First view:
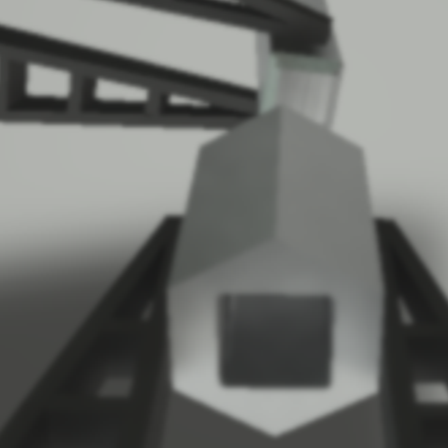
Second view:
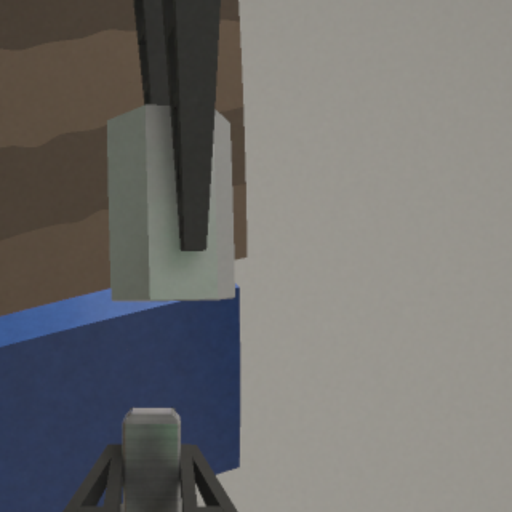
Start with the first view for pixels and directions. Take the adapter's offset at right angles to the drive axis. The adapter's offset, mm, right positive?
-5.1 mm
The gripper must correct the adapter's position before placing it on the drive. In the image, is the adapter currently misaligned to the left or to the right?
To the left
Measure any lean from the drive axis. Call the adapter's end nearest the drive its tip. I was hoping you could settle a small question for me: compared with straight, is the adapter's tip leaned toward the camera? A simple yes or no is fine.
No
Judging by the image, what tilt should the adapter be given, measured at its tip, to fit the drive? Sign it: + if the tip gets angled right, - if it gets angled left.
-3°
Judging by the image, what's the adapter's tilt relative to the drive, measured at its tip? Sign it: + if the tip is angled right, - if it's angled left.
3°
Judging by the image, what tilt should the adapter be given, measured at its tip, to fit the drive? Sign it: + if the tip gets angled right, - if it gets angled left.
-3°
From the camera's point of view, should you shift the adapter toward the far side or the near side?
The near side
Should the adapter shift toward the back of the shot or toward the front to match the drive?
Toward the front
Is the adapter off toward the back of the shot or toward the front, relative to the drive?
Toward the back
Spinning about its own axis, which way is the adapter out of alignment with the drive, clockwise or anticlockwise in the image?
It's out anticlockwise.
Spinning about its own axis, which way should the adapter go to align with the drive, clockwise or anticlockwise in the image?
It should go clockwise.
